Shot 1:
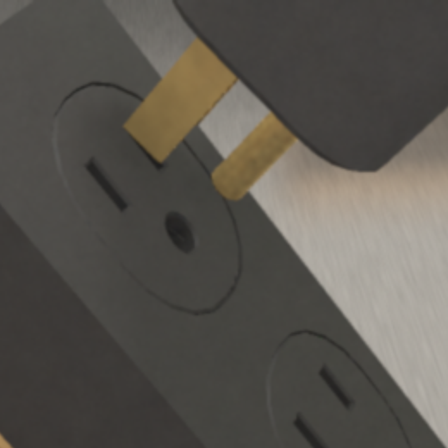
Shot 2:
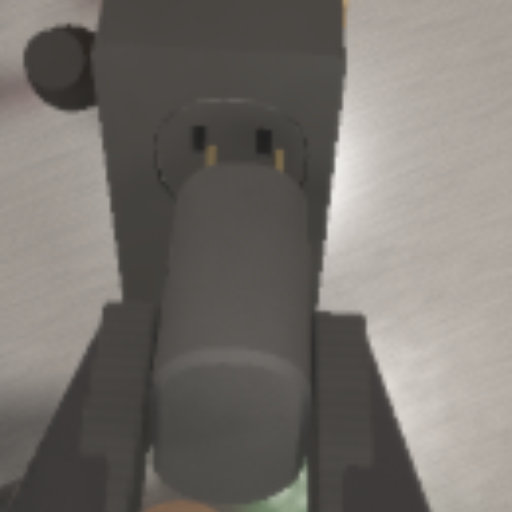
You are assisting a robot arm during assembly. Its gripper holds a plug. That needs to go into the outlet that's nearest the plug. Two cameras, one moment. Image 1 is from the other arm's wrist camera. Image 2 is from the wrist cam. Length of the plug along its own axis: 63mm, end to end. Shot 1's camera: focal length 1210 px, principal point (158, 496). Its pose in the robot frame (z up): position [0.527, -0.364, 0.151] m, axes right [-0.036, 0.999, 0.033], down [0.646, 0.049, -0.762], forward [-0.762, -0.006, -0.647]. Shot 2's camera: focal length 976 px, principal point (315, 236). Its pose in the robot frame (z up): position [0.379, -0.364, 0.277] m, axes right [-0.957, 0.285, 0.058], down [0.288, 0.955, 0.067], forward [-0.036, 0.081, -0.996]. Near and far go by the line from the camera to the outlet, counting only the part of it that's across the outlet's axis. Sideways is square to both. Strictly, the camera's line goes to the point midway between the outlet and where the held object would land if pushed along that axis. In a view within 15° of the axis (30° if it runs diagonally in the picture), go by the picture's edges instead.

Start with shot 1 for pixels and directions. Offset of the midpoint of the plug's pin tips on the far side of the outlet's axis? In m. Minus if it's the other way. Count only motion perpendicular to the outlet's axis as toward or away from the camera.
0.0025
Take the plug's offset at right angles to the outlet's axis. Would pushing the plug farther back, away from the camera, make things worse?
Yes
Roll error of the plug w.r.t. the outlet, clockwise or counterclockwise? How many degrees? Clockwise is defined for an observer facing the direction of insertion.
clockwise, 1 deg
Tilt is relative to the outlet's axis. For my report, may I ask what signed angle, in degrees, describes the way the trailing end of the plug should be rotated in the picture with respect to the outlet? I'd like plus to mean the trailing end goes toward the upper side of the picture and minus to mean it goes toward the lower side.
-9°
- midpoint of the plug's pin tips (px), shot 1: (191, 154)
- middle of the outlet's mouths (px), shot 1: (153, 197)
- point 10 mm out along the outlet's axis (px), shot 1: (208, 156)
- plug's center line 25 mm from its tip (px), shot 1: (322, 10)
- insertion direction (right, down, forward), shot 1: [-0.69, 0.35, 0.63]
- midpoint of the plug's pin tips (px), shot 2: (243, 181)
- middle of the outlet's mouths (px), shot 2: (231, 160)
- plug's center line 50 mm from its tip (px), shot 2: (232, 372)
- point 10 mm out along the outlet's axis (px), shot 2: (229, 197)
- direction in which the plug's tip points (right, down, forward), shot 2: [-0.02, -0.64, 0.77]
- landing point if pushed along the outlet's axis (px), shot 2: (244, 157)
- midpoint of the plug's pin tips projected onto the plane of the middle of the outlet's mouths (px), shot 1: (155, 181)
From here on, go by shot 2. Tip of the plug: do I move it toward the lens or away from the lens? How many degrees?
Toward the lens, 9°
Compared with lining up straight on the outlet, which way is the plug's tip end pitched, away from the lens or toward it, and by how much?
Away from the lens, 9°
